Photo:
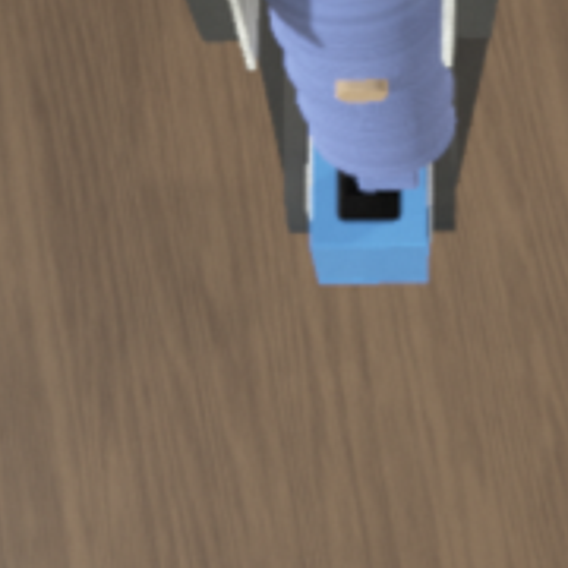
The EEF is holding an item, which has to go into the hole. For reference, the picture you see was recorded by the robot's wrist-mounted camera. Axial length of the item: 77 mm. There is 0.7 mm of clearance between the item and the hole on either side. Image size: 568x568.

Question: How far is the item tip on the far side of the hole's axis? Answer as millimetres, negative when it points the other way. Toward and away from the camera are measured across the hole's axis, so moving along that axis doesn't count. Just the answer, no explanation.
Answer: 1.7

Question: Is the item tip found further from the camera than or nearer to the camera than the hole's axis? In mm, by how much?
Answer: 1.7 mm further

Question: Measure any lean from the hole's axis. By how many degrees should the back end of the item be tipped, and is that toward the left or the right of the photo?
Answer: 3°, toward the right.

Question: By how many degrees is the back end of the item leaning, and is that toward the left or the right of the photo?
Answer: 3°, toward the left.

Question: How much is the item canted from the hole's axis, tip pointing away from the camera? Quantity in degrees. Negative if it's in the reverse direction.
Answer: 1

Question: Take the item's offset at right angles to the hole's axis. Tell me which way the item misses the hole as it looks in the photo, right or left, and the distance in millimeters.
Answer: Right, 3.9 millimeters

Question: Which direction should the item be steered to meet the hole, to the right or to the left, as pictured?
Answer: It should be steered to the left.

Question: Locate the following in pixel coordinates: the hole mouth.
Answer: [369, 190]

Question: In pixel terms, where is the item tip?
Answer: [389, 162]

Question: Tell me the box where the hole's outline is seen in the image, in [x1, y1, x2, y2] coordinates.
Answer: [336, 159, 402, 222]

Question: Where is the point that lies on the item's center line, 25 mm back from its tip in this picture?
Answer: [378, 106]

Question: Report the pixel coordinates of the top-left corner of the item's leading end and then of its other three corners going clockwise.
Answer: [361, 136], [417, 134], [418, 188], [361, 190]

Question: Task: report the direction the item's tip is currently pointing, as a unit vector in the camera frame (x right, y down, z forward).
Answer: [0.04, 0.37, 0.93]

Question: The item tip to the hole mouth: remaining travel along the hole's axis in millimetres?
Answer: 8.6 mm

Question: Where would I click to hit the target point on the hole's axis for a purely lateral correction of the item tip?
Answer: [367, 173]

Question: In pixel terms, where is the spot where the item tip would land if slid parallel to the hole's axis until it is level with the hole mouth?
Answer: [391, 179]
